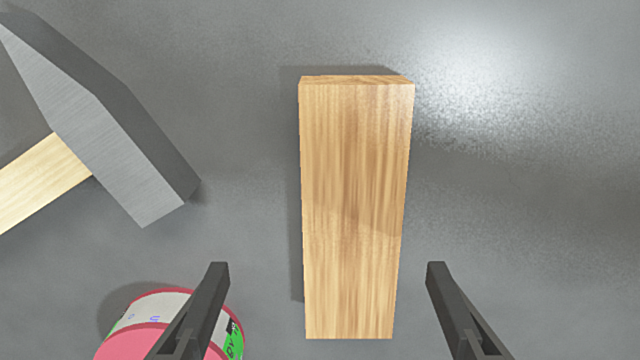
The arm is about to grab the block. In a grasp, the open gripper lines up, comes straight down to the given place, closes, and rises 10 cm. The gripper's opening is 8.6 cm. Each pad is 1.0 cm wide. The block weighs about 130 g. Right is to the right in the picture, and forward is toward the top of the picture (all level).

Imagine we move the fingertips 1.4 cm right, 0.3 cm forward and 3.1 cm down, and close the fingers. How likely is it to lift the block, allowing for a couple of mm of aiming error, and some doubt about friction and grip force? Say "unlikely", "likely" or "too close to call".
too close to call
